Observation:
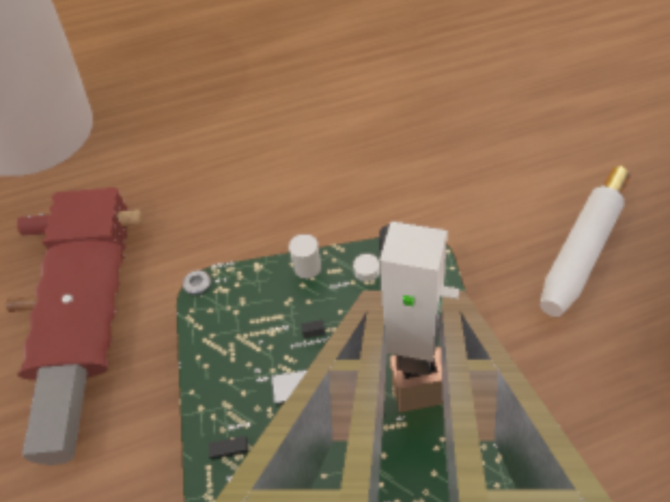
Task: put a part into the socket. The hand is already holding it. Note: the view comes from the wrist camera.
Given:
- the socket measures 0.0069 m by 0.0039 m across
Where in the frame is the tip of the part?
[413, 365]

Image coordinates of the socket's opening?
[419, 367]

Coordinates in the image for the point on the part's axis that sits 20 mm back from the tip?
[413, 314]

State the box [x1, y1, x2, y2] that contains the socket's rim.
[400, 356, 437, 379]

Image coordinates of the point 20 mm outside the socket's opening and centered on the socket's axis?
[420, 316]

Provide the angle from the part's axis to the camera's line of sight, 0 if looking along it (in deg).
27 degrees

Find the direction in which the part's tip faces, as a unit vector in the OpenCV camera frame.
[0.00, 0.54, 0.84]

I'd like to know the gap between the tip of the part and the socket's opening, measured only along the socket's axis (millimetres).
2 mm

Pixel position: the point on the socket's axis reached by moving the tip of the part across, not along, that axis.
[419, 362]

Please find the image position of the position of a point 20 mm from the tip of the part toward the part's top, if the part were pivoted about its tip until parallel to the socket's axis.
[413, 314]

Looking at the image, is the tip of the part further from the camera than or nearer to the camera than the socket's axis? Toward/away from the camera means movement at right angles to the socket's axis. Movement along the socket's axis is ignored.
Nearer

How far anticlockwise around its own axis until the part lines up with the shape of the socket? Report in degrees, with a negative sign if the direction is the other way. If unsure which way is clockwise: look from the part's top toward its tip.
24

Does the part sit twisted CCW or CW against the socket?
It sits twisted 24° CW.
